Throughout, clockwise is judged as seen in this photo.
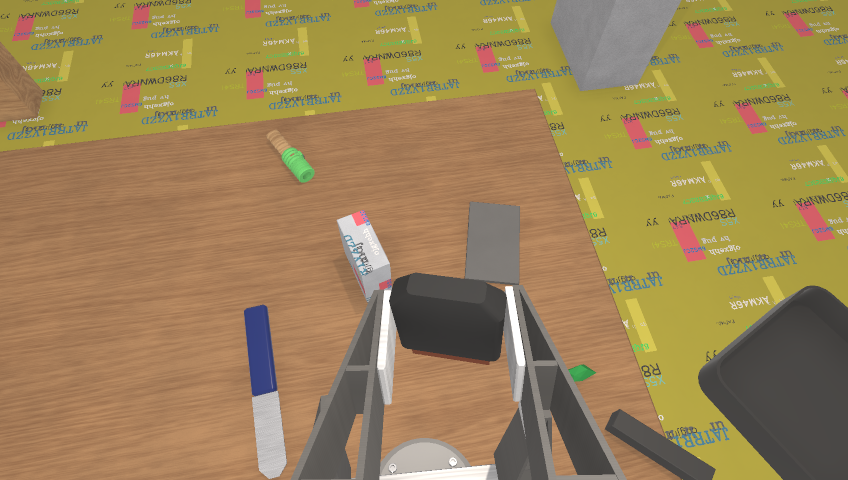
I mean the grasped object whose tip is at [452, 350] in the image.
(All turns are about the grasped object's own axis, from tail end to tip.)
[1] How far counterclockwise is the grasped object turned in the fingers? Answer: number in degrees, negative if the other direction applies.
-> -11.4
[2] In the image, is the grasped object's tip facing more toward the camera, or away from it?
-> Away
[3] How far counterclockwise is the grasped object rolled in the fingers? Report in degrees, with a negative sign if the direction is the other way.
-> -11.4
